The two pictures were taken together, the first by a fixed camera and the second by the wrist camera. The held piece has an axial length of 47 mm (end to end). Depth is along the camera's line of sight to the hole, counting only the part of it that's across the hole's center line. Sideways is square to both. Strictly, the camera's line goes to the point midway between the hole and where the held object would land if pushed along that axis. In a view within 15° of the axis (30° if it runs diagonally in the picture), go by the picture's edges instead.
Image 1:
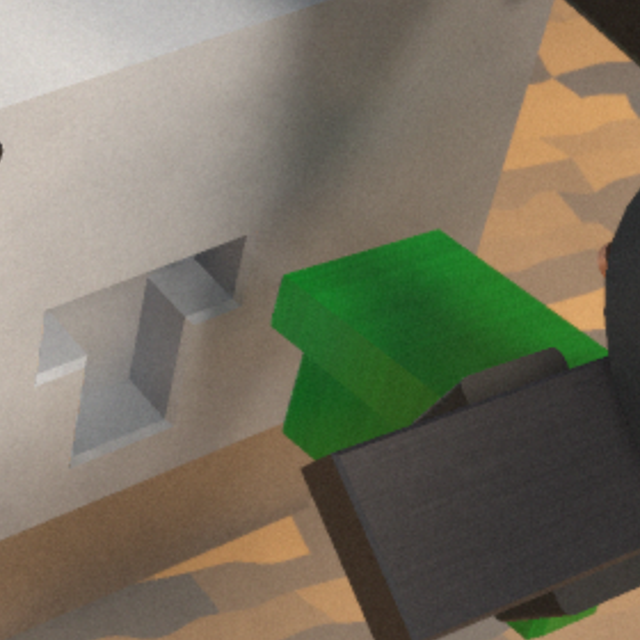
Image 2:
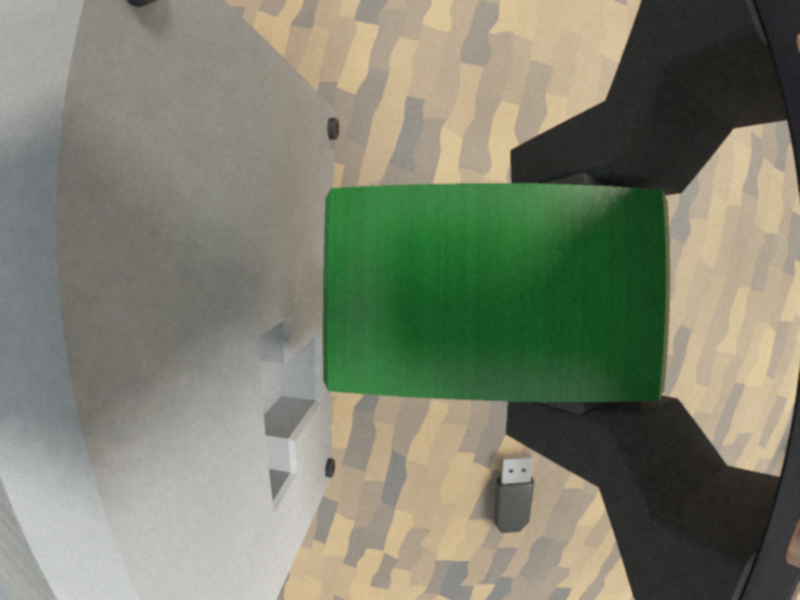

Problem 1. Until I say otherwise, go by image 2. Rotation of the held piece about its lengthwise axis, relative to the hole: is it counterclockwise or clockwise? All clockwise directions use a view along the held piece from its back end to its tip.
Clockwise
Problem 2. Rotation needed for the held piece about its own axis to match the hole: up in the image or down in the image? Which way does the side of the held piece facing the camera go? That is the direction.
Down
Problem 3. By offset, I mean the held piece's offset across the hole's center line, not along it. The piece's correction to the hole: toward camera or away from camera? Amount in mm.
Away from camera, 12.1 mm.
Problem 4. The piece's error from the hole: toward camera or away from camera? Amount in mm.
Toward camera, 12.1 mm.
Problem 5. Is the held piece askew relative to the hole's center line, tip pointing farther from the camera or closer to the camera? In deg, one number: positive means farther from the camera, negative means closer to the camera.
6.2
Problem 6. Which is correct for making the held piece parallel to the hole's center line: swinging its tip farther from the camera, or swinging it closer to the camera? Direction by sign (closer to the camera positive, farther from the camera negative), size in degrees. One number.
6.2
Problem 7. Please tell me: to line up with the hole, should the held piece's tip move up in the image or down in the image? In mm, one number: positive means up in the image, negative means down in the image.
-19.7
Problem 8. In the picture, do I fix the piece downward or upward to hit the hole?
Fix it downward in the picture.
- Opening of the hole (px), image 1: (137, 361)
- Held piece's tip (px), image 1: (331, 333)
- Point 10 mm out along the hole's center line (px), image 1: (180, 410)
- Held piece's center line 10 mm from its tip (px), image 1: (383, 374)
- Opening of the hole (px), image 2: (297, 395)
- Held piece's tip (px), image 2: (350, 290)
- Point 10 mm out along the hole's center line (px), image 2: (346, 400)
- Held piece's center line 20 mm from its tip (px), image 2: (472, 291)
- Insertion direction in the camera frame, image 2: [-0.99, -0.06, 0.09]
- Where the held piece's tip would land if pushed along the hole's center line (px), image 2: (284, 286)
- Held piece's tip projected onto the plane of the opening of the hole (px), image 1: (278, 279)
